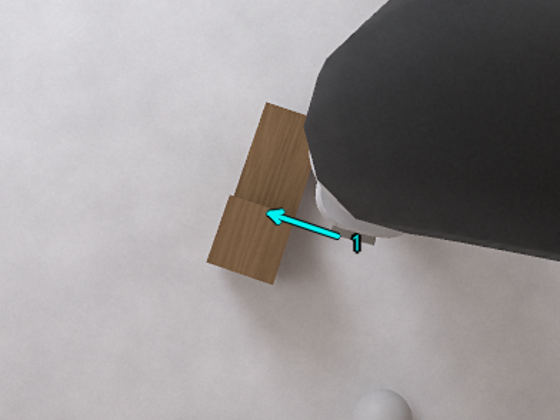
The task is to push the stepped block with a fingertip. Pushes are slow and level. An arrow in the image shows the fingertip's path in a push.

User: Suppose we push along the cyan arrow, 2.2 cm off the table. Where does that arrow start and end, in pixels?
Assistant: From (337, 236) to (269, 213)

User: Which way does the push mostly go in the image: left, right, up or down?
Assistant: left

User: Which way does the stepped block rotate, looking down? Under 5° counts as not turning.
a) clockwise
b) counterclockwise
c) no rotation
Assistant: c
